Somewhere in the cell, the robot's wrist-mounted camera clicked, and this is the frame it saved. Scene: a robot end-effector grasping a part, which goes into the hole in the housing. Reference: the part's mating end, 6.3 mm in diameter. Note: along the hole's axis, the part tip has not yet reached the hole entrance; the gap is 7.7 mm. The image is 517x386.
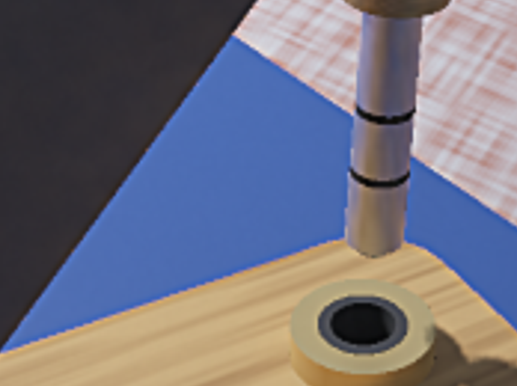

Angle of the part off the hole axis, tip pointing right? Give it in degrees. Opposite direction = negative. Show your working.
Tip at [373, 244]
20 mm back along its center line: [387, 78]
If it were straight, that would be at [380, 74]
The difference has a component of 6.8 px right
At about 9.63 px/mm, that's 6.8 / 9.63 = 0.7 mm
Its back end leans asin(0.7 / 20) = 2° that way, so its tip points left
Answer: -2
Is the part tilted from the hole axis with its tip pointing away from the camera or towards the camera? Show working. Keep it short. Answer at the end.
If it were straight, the part would be seen about 56° from end-on
It's seen about 54° from end-on
Its back end leans 56 - 54 = 2° towards the camera, so its tip points away from the camera
Answer: Away
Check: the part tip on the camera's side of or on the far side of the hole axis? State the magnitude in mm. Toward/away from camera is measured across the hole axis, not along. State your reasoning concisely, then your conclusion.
Tip at [373, 244], hole at [363, 324]
Gap along the axis ≈ 7.7 mm
Pushed straight in, it lands at [371, 307]
Its miss has a component of 16.8 px away from the camera
Scale that way ≈ 6.0 px/mm
Offset = 16.8 / 6.0 = 2.8 mm
Answer: Far side, 2.8 mm
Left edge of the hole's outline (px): [329, 322]
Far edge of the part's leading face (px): [374, 231]
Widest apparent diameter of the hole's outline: 66 px
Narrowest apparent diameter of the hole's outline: 43 px
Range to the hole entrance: 16.7 cm
